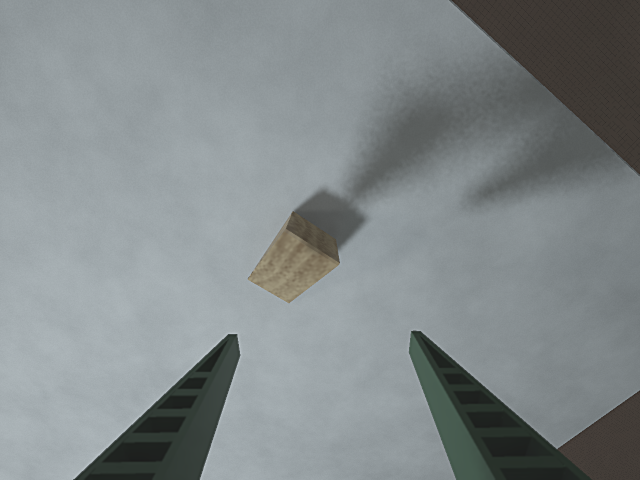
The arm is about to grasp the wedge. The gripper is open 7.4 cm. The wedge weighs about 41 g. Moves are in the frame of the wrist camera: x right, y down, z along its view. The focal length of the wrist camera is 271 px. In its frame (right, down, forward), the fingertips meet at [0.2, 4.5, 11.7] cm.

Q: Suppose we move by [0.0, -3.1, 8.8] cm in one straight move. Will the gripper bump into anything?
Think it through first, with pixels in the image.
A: Path of the gripper's tip: [324, 343] to [322, 257]
Height above the table: 10.5 cm to 1.2 cm
After 8.0 cm, a finger hits the wedge at [269, 259].
Answer: Yes.

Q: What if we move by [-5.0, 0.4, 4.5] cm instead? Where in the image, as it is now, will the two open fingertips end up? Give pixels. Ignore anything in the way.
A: [178, 321] and [301, 319]

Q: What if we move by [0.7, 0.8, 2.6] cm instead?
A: [267, 340] and [407, 337]

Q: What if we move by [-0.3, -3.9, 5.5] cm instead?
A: [259, 249] and [375, 247]

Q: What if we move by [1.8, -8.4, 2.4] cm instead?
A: [287, 166] and [429, 163]

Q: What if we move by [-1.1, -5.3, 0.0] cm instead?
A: [214, 223] and [384, 219]

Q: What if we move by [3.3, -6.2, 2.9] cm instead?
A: [315, 210] and [453, 207]

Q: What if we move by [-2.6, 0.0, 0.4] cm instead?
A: [183, 341] and [349, 338]

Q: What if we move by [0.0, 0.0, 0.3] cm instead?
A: [240, 342] and [407, 339]
